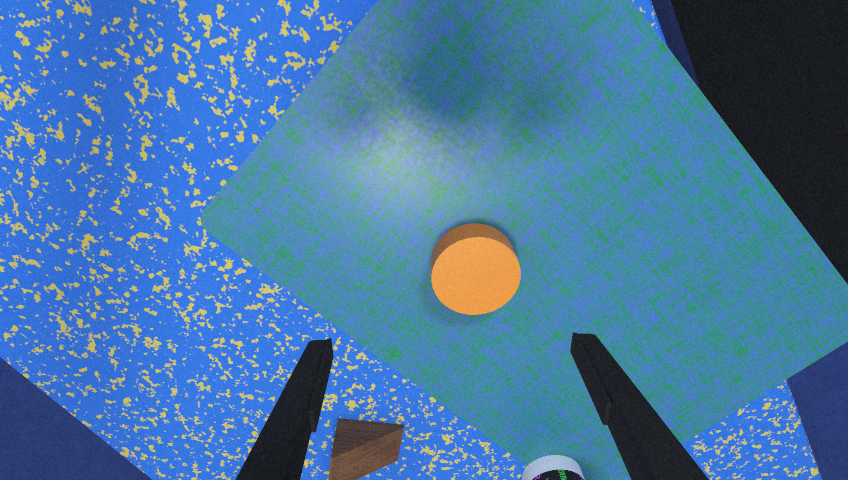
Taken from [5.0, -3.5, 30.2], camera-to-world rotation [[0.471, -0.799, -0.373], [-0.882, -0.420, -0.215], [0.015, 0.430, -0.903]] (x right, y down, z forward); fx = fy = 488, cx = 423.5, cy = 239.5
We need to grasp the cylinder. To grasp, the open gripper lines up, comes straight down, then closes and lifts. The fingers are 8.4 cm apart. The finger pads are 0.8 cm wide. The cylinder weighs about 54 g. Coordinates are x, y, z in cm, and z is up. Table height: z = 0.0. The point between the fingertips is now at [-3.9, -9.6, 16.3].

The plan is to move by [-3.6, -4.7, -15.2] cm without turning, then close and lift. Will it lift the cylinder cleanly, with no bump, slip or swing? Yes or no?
Yes

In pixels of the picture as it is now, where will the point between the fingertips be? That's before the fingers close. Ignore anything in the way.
[471, 269]

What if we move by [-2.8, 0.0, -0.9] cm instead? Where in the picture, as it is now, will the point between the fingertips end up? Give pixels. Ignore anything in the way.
[415, 382]

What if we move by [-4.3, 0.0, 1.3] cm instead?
[395, 453]
